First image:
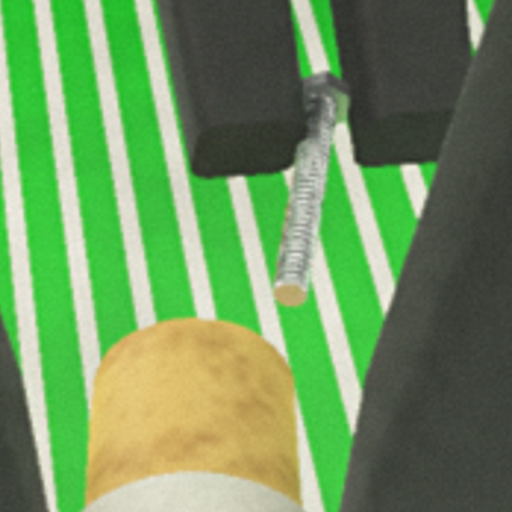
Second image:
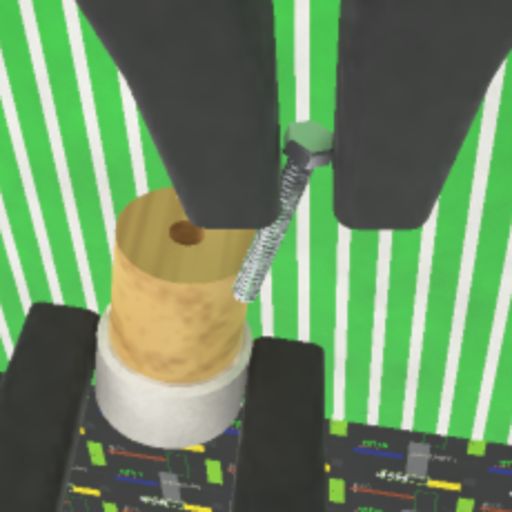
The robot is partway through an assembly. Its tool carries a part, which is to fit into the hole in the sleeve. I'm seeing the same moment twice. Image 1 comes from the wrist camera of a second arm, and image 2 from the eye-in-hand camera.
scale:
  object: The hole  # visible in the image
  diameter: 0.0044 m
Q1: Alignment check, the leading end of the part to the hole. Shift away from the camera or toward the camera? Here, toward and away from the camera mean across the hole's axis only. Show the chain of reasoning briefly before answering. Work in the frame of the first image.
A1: The first image: tip at (290, 294), hole at (193, 393)
The second image: tip at (244, 292), hole at (186, 232)
Let g be the gap along the axis, d the offset away from the first image's camera, and s the offset to the right in the first image
s ≈ 8.2 mm
In the first image it looks 7.8 mm out along the axis: 0.71 g - 0.7 d + 0.03 s = 7.8
In the second image it looks -5.9 mm out along the axis: 0.74 g + 0.67 d - 0.07 s = -5.9
Solving: g = 1.3 mm, d = -9.4 mm
Final answer: Away
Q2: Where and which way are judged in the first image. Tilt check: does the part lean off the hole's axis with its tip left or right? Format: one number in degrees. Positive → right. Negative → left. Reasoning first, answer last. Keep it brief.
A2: Tip at (290, 294)
20 mm back along its center line: (317, 129)
If it were straight, that would be at (279, 145)
The difference has a component of 37.4 px right
At about 11.37 px/mm, that's 37.4 / 11.37 = 3.3 mm
Its tail end leans asin(3.3 / 20) = 9° that way, so its tip points left
Final answer: -9
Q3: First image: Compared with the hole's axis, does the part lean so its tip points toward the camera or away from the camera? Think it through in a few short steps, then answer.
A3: Tip at (290, 294)
20 mm back along its center line: (317, 129)
If it were straight, that would be at (279, 145)
The difference has a component of 16.4 px toward the camera
At about 9.55 px/mm, that's 16.4 / 9.55 = 1.7 mm
Its tail end leans asin(1.7 / 20) = 5° that way, so its tip points away from the camera
Final answer: Away
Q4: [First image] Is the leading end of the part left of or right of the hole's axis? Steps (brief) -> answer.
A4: Tip at (290, 294), hole at (193, 393)
Gap along the axis ≈ 1.3 mm
Pushed straight in, it lands at (290, 306)
Its miss has a component of 100.5 px right
Scale that way ≈ 12.19 px/mm
Offset = 100.5 / 12.19 = 8.2 mm
Final answer: Right
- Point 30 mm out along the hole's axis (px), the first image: (192, 177)
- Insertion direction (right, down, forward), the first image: [-0.03, 0.77, -0.64]
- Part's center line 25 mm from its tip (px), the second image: (312, 135)
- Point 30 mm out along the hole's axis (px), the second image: (210, 19)
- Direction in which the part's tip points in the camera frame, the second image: [-0.25, 0.72, 0.65]
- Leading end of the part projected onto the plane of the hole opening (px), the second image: (243, 300)
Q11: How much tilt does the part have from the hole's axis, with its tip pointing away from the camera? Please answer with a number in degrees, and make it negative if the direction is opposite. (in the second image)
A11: +6
